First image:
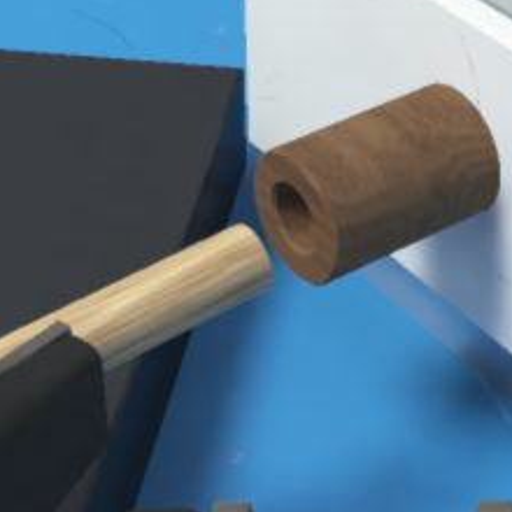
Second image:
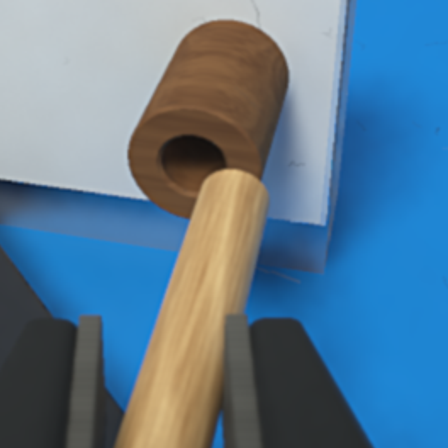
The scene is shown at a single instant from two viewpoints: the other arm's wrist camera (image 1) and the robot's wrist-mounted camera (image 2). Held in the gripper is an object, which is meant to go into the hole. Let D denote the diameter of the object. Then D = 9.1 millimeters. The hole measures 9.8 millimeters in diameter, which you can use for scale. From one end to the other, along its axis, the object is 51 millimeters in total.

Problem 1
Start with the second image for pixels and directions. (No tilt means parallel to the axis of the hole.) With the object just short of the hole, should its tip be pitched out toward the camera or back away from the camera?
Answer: Back away from the camera
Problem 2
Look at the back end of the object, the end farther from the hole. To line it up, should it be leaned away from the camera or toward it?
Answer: Toward it
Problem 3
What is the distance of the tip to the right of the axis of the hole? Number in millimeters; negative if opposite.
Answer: 7
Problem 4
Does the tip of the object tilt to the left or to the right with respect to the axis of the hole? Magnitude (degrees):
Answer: Left, 1 deg
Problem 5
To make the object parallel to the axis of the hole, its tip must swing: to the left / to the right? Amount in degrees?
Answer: Right, 1 deg
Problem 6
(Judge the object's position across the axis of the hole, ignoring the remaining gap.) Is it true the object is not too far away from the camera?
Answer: Yes
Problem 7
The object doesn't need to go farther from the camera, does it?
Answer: Yes, it does.
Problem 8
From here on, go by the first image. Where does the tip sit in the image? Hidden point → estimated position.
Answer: (252, 256)
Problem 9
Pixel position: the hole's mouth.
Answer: (293, 218)
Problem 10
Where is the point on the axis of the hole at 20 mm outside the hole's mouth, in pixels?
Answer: (168, 273)
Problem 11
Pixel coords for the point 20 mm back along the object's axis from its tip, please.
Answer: (118, 323)
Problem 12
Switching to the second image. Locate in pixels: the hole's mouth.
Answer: (193, 166)
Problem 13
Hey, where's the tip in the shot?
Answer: (235, 198)
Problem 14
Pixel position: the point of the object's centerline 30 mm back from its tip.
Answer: (185, 371)
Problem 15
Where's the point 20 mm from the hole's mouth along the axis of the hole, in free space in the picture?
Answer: (158, 251)
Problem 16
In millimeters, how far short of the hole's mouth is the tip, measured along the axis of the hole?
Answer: 12 mm
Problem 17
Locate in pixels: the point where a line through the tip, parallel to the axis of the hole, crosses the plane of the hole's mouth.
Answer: (250, 148)
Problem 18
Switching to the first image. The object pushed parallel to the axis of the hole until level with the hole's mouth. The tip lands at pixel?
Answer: (329, 222)
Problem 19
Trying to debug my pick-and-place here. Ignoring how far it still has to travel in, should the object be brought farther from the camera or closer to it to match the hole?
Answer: Farther
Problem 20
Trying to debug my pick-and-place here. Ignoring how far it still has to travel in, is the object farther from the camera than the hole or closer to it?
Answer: Closer
